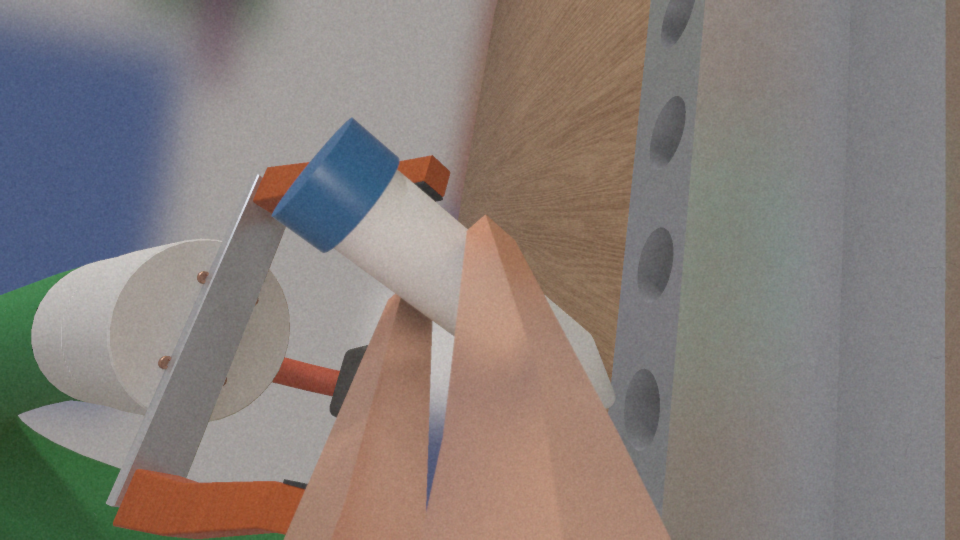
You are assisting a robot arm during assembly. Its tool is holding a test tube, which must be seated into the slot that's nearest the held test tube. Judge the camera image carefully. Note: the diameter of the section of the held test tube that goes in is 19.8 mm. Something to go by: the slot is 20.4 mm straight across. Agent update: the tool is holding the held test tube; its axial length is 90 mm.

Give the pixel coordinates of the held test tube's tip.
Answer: (607, 399)
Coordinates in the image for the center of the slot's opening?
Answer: (640, 408)
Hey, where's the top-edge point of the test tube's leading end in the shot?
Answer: (610, 391)
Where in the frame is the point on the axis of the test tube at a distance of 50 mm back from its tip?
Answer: (465, 287)
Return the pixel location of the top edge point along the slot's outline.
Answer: (643, 368)
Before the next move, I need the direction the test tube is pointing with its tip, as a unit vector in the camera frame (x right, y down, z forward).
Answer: [0.71, 0.58, 0.40]
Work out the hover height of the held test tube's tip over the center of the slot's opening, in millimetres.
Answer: 9.4 mm
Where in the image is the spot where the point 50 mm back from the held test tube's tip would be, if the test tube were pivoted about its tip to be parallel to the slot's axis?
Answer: (410, 371)
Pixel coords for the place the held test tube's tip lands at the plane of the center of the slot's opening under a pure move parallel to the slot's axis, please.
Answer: (642, 404)
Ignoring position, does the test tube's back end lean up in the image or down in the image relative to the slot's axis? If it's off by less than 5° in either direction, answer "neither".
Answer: up
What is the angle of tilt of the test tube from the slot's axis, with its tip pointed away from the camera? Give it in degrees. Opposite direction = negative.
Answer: +25
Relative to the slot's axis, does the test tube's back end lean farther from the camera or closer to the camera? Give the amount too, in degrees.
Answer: closer, 25°
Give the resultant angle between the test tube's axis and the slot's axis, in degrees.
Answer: 33°
